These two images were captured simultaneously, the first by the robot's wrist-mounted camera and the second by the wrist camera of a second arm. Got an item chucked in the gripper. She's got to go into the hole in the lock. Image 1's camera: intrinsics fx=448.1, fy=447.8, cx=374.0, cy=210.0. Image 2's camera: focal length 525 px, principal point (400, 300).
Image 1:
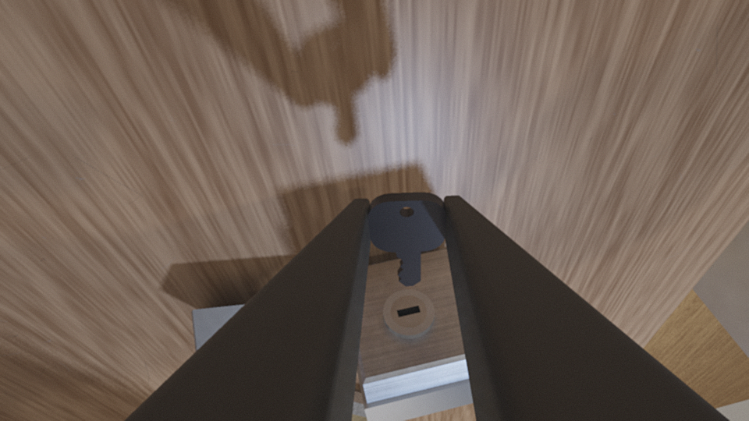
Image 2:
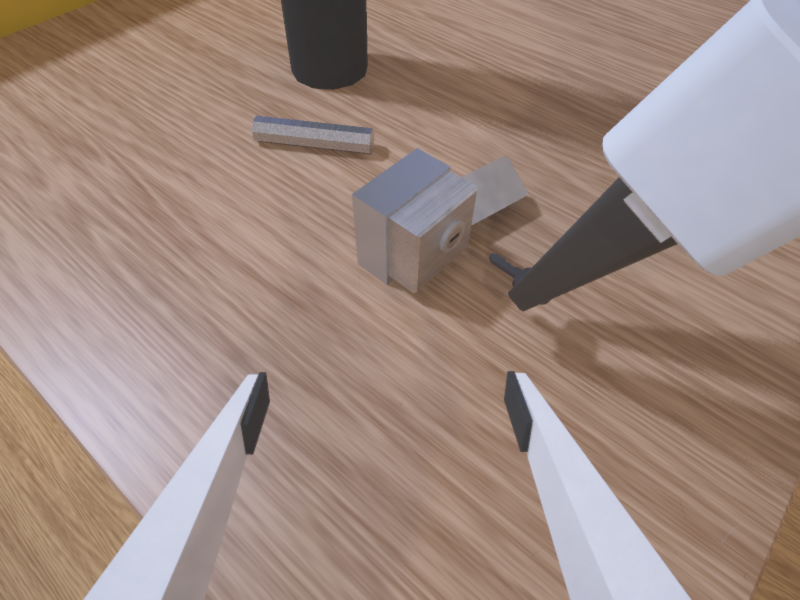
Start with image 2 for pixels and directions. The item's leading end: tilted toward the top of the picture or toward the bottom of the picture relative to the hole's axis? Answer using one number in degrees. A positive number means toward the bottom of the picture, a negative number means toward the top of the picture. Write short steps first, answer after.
Leading end at (490, 255)
20 mm back along its center line: (520, 275)
If it were straight, that would be at (520, 274)
The difference has a component of 0.9 px toward the bottom of the picture
At about 1.88 px/mm, that's 0.9 / 1.88 = 0.5 mm
Its tail end leans asin(0.5 / 20) = 1° that way, so its leading end points toward the top of the picture
=> -1

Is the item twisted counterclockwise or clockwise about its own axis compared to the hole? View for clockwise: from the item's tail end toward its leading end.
clockwise

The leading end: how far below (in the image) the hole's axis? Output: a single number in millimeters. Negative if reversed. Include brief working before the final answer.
Leading end at (490, 255), hole at (454, 237)
Gap along the axis ≈ 24.8 mm
Pushed straight in, it lands at (455, 233)
Its miss has a component of 4.3 px toward the top of the picture
Scale that way ≈ 1.76 px/mm
Offset = 4.3 / 1.76 = 2.4 mm
=> -2.4

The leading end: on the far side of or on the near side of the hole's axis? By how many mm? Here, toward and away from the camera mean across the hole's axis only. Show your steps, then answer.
Image 2: leading end at (490, 255), hole at (454, 237)
Image 1: leading end at (409, 283), hole at (408, 311)
Let g be the gap along the axis, d the offset away from image 2's camera, and s the offset downward in image 2
s ≈ -2.4 mm
In image 2 it looks 22.1 mm out along the axis: 0.93 g + 0.38 d = 22.1
In image 1 it looks 0.3 mm across the axis (right is positive): -0.8 d + 0.6 s = 0.3
Solving: g = 24.7 mm, d = -2.2 mm
=> 2.2 mm to the near side
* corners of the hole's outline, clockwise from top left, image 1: (396, 310), (418, 305), (420, 312), (398, 317)
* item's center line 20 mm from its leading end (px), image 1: (407, 245)
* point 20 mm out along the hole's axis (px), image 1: (408, 282)
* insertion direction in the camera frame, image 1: [0.07, 0.67, 0.74]
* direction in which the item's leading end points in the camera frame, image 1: [0.07, 0.69, 0.72]
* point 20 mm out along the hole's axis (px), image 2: (482, 255)
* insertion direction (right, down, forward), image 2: [-0.74, -0.54, 0.39]
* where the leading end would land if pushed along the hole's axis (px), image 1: (409, 319)

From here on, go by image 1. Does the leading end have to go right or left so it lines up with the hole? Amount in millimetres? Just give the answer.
0.3 mm left
